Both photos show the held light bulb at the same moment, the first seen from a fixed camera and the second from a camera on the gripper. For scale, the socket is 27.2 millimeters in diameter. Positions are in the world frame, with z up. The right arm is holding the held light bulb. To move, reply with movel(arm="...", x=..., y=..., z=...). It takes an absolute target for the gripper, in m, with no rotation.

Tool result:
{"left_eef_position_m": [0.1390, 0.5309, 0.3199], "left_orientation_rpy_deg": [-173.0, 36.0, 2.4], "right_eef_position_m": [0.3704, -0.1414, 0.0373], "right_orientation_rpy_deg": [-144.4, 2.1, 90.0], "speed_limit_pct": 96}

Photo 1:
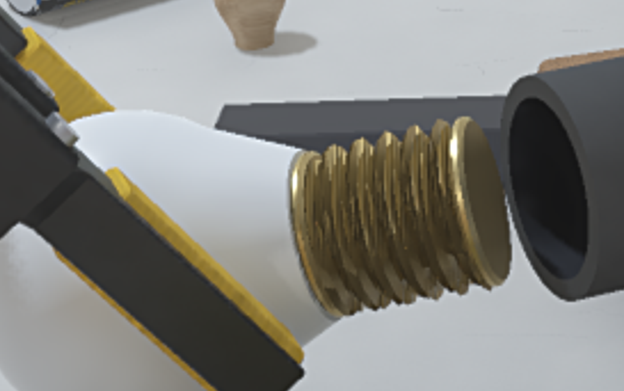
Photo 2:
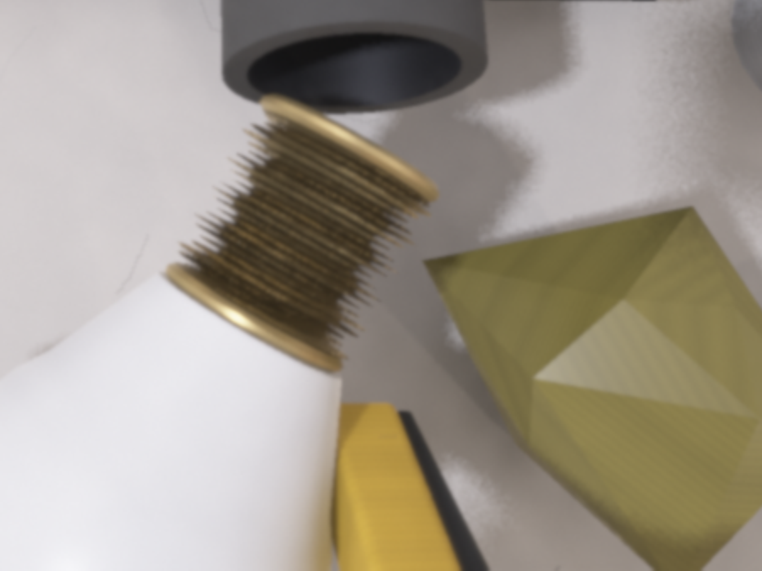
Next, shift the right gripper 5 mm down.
movel(arm="right", x=0.3704, y=-0.1414, z=0.0323)
